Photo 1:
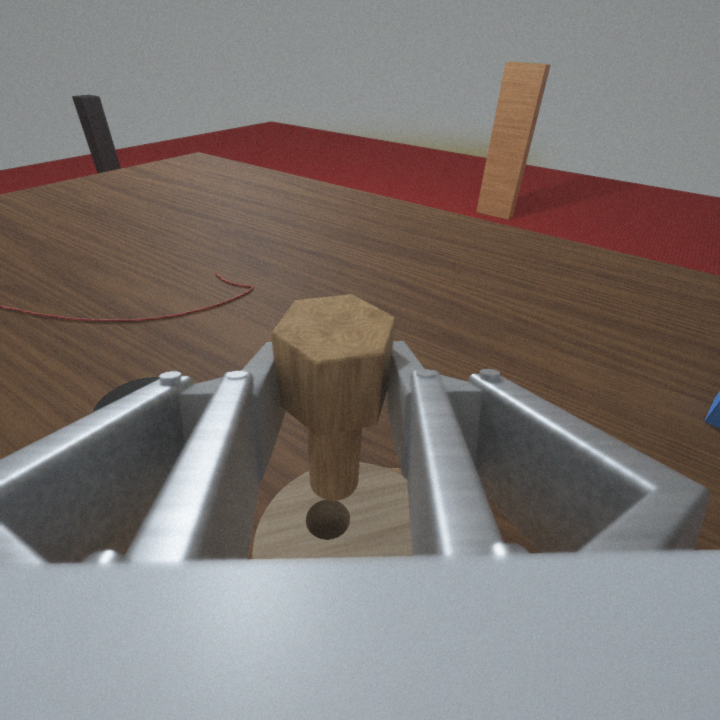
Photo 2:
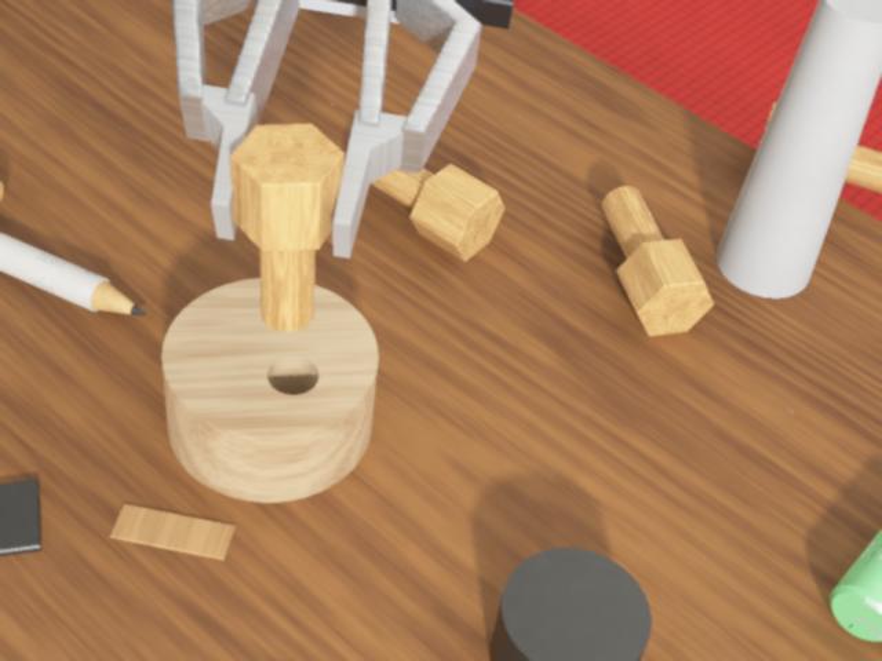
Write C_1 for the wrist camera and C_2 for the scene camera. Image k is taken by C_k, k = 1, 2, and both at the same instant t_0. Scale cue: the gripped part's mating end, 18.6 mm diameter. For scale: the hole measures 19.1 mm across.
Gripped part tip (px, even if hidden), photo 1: [333, 482]
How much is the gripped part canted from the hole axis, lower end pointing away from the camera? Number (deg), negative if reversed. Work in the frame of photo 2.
-0.9
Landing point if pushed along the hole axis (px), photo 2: [286, 370]
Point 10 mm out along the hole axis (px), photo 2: [293, 357]
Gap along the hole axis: 28.2 mm
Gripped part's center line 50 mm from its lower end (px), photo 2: [287, 209]
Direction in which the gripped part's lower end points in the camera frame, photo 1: [-0.04, 0.78, 0.63]
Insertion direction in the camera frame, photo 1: [-0.03, 0.79, 0.62]
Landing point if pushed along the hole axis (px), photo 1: [334, 523]
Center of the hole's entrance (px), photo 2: [293, 375]
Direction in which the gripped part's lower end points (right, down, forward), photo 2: [-0.08, 0.70, 0.71]
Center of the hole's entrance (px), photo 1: [328, 518]
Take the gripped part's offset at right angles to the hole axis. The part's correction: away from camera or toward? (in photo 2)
Toward the camera.
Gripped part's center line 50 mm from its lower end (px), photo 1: [335, 385]
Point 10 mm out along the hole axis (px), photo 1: [327, 505]
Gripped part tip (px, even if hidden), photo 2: [287, 317]
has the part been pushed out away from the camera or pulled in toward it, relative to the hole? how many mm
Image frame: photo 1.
pulled in toward the camera, 2.2 mm
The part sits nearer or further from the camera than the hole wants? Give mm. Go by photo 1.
Nearer, 2.2 mm.
